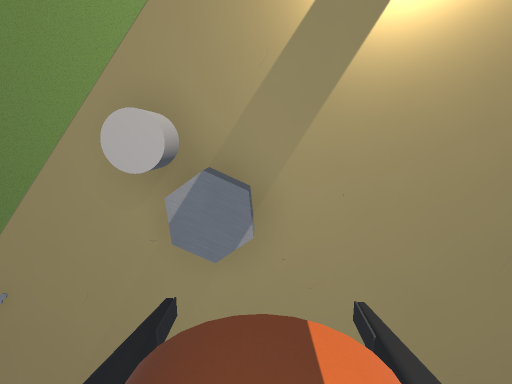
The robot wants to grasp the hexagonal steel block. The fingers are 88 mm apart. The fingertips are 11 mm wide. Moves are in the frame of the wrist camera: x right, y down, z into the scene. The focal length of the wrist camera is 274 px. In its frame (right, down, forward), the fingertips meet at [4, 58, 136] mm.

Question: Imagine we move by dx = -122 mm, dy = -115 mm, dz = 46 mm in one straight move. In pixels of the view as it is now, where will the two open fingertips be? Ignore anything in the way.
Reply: [15, 107] and [144, 106]

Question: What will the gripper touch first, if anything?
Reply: Nothing

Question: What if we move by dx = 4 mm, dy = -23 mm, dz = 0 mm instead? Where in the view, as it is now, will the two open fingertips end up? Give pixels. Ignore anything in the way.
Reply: [184, 260] and [361, 263]

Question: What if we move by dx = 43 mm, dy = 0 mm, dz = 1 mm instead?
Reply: [262, 306] and [439, 309]

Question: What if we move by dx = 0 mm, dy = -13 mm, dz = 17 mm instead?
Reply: [185, 271] and [342, 273]

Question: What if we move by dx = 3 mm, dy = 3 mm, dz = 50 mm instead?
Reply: [202, 281] and [332, 283]

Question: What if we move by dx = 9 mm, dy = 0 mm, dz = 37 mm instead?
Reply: [207, 282] and [346, 285]

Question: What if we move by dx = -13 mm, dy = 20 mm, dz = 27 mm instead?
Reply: [167, 320] and [314, 323]

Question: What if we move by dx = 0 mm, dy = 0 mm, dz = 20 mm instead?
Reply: [186, 292] and [341, 295]
